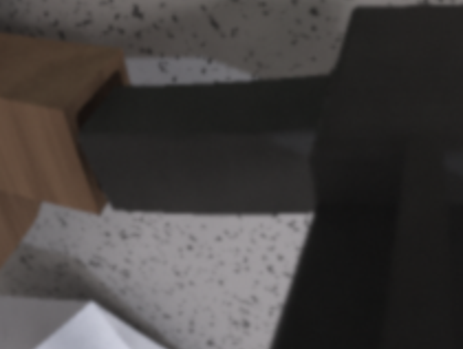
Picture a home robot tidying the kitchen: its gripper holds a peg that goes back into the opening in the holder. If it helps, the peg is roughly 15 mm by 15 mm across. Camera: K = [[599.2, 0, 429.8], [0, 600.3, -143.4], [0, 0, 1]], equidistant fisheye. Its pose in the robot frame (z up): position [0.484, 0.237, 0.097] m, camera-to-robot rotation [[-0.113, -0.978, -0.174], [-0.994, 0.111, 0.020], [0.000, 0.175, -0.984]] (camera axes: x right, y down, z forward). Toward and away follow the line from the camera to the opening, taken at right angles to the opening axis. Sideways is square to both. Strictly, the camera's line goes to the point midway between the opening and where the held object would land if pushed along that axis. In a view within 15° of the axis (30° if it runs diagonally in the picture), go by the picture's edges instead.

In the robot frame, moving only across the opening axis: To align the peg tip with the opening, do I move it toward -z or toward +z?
-z
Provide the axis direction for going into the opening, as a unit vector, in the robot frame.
[0.09, 1.00, 0.00]
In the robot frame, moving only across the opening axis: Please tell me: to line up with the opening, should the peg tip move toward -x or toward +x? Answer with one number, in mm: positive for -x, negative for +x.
-1.8
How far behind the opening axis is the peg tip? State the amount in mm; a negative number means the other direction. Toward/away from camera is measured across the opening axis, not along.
-0.4
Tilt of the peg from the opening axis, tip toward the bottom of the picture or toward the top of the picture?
down
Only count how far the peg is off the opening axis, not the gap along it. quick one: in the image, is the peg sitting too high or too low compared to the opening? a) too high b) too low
b
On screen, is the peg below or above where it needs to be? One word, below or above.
below
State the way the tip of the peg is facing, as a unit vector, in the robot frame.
[-0.03, 1.00, 0.03]
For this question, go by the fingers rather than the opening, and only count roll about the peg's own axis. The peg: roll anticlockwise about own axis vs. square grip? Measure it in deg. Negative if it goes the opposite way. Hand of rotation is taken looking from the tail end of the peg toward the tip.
0
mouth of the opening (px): (109, 130)
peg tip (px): (113, 147)
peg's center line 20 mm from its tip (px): (229, 147)
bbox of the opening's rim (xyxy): [74, 66, 139, 195]
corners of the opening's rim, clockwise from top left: (119, 66), (139, 141), (101, 195), (74, 115)
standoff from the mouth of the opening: 1.2 mm
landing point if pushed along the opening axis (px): (107, 146)
